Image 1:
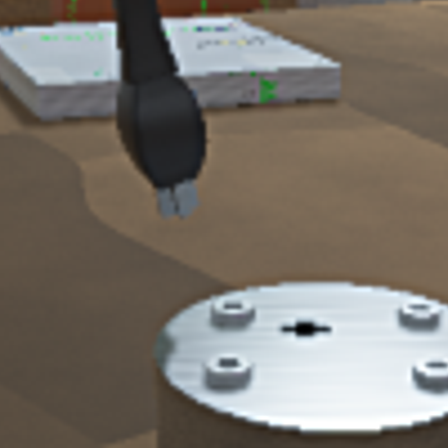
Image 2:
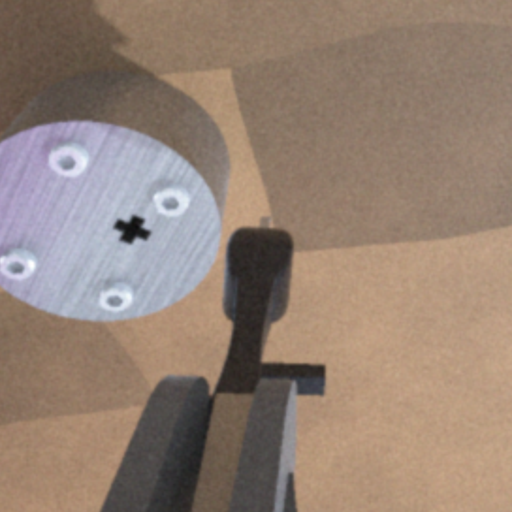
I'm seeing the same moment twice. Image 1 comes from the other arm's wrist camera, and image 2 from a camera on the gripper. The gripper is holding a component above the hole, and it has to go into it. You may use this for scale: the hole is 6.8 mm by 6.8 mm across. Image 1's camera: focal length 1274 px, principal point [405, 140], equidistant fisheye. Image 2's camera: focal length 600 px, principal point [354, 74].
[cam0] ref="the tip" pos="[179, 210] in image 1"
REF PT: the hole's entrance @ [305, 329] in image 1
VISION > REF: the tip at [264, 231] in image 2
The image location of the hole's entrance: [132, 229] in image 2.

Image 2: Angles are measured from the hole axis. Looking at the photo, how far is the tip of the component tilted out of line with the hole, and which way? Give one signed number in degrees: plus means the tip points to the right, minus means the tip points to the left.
5°
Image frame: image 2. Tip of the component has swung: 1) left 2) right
2
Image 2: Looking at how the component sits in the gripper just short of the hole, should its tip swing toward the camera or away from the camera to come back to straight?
Its tip should swing 13° toward the camera.
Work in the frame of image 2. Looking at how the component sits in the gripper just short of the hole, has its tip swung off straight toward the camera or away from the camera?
Its tip has swung 13° away from the camera.
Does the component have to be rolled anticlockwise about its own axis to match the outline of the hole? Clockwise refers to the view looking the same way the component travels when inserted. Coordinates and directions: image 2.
No
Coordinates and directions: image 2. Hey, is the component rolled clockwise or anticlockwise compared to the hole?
Anticlockwise
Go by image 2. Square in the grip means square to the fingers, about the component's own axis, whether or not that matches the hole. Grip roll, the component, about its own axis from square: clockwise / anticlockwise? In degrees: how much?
Clockwise, 4°
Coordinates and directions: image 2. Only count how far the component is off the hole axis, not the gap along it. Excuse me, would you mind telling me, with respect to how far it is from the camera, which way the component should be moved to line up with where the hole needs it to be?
Farther from the camera
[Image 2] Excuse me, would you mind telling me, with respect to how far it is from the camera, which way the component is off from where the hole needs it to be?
Too near the camera
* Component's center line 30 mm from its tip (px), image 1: [142, 39]
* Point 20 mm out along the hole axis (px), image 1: [309, 203]
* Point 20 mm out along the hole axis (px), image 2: [106, 302]
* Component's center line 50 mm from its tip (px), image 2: [233, 434]
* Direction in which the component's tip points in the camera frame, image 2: [-0.08, -0.19, 0.98]
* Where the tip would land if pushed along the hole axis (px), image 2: [266, 195]
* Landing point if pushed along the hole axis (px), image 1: [180, 277]
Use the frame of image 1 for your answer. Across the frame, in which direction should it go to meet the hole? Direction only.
right
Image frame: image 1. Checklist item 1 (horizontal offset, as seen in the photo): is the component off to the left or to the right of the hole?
Left
